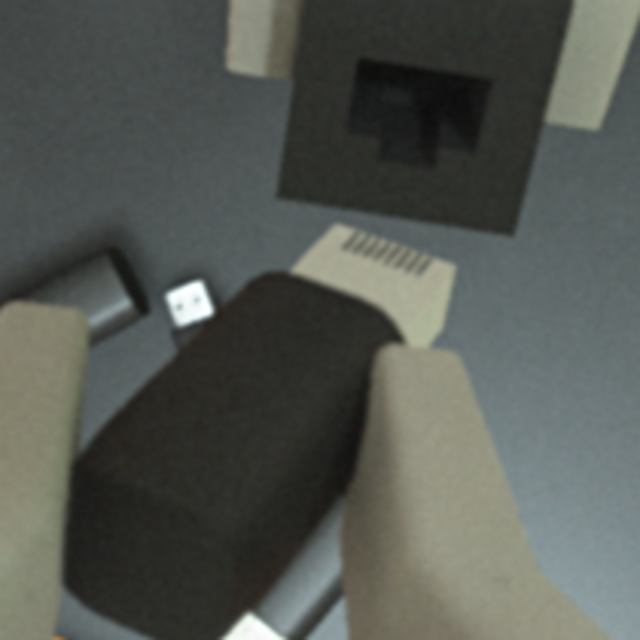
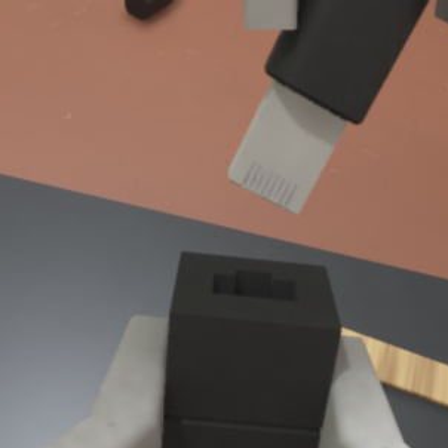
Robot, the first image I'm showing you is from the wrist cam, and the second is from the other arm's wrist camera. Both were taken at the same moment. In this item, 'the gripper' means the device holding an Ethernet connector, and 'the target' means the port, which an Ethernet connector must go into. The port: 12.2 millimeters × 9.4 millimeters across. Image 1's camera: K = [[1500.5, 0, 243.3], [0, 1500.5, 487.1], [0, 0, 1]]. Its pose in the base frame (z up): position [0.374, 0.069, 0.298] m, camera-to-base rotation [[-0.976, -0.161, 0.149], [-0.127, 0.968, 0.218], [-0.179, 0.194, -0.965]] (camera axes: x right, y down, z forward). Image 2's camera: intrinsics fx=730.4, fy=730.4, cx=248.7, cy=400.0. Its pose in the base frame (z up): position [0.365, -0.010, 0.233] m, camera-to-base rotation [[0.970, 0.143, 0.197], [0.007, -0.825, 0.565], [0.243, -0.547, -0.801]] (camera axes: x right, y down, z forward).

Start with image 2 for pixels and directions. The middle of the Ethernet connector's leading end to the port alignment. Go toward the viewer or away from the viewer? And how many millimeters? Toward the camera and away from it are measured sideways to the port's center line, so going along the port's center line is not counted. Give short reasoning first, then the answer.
Image 2: tip at [261, 193], port at [255, 287]
Image 1: tip at [390, 274], port at [417, 106]
Let g be the gap along the axis, d the offset away from image 2's camera, and s the offset to the right in image 2
s ≈ -0.7 mm
In image 2 it looks 14.0 mm out along the axis: 0.92 g + 0.39 d = 14.0
In image 1 it looks 14.6 mm out along the axis: 0.36 g + 0.91 d - 0.22 s = 14.6
Solving: g = 10.2 mm, d = 11.8 mm
Answer: toward, 11.8 mm
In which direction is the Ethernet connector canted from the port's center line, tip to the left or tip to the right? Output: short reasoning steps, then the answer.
Tip at [261, 193]
20 mm back along its center line: [328, 64]
If it were straight, that would be at [279, 48]
The difference has a component of 50.7 px to the right
At about 7.21 px/mm, that's 50.7 / 7.21 = 7.0 mm
Its tail end leans asin(7.0 / 20) = 20° that way, so its tip points to the left
Answer: left
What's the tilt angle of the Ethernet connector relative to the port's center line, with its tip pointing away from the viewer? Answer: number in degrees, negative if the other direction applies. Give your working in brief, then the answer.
If it were straight, the Ethernet connector would be seen about 74° from end-on
It's seen about 81° from end-on
Its tail end leans 81 - 74 = 7° away from the viewer, so its tip points toward the viewer
Answer: -7
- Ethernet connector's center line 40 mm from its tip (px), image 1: [173, 524]
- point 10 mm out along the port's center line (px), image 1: [417, 150]
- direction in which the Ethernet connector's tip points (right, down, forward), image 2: [-0.46, 0.79, 0.40]
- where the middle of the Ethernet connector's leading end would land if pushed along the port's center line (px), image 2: [254, 256]
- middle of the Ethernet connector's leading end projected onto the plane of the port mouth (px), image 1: [392, 225]
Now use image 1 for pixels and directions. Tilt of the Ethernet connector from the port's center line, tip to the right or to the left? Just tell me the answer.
right
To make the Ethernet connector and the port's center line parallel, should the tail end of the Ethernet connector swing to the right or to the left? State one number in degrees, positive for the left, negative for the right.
-21
